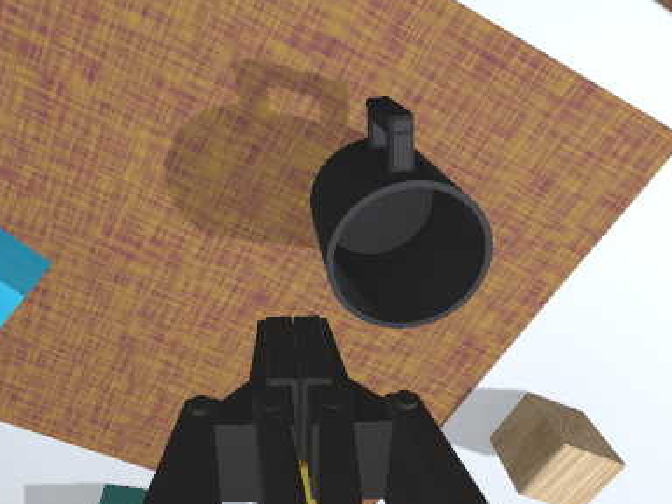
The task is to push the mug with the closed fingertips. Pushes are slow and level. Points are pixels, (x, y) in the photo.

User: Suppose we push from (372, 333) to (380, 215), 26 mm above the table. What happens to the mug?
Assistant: It slides along with almost no turn.

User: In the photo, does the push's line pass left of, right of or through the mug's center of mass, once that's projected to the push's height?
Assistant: Through it

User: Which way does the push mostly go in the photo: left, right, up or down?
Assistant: up
